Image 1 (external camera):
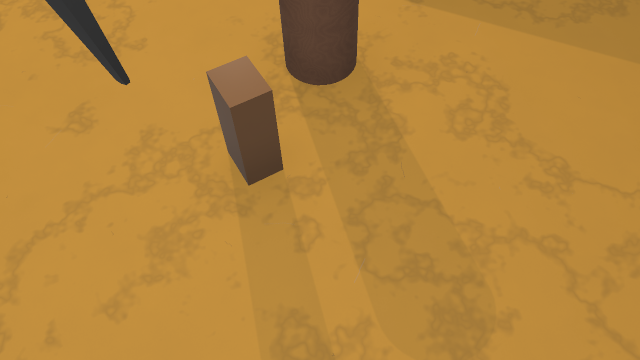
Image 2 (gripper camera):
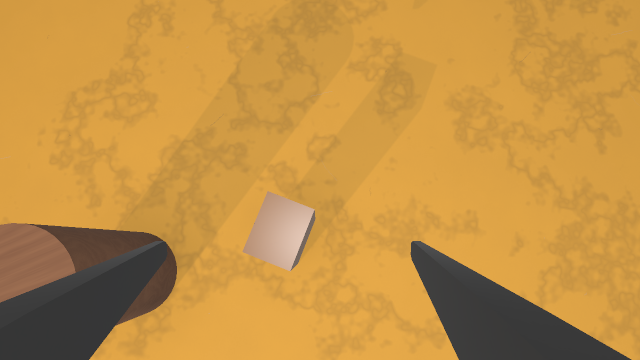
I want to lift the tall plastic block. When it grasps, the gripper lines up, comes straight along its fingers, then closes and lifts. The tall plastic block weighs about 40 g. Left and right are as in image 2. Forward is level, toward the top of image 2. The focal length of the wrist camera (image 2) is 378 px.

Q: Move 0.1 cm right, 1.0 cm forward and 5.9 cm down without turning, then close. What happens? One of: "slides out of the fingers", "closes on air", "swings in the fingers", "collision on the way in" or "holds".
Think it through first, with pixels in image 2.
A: Open fingertips: [215, 228] and [384, 228]
Their height above the table: 4.1 cm
Way in: clear.
The fingers overlap it by 2.7 cm from their tips.
Width at the pads: 2.6 cm
Once gripped, the pads press on it head-on.
Weight: about 40 g
Center of mass: [285, 232]
The pads can hold that.
Answer: holds

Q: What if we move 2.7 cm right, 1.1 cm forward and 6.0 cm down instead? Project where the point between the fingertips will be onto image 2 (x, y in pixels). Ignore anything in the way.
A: [351, 225]

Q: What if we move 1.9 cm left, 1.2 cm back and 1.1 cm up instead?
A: [227, 285]

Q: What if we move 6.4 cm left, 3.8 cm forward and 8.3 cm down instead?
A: [191, 182]

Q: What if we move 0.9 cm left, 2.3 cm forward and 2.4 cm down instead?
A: [272, 194]

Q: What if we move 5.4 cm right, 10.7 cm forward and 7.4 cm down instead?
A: [391, 63]
